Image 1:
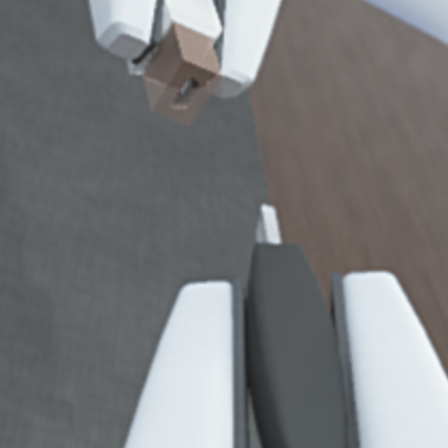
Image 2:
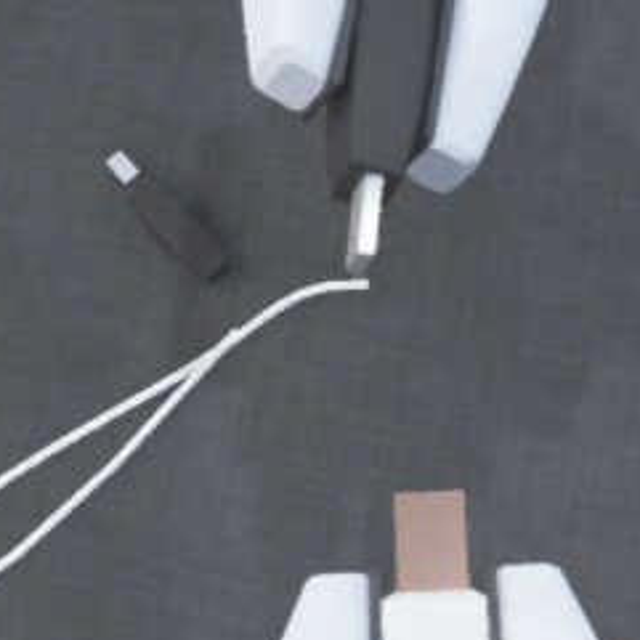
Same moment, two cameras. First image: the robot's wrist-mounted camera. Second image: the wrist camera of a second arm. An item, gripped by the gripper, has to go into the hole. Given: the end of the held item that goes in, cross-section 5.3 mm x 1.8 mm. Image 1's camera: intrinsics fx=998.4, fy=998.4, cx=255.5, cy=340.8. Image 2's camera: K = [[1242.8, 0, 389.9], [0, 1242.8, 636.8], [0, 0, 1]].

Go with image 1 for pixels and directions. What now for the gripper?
Tilt the item's back end 5° to the right and 5° further from the camera, pivoting on its tip. Turn it 24° clockwise, as seen from its back end. Move the item 6.0 mm to the left and 3.2 mm nearer to the camera. Then guide it straight in.
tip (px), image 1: (265, 219)
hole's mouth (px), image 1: (186, 94)
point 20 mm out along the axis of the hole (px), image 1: (208, 174)
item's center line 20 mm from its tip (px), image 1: (283, 317)
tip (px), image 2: (359, 263)
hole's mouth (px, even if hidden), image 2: (429, 511)
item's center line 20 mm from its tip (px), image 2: (374, 110)
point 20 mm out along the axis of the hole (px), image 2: (421, 341)
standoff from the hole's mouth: 29.0 mm
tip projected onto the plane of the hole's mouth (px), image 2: (366, 507)
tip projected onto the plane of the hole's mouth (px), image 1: (227, 99)
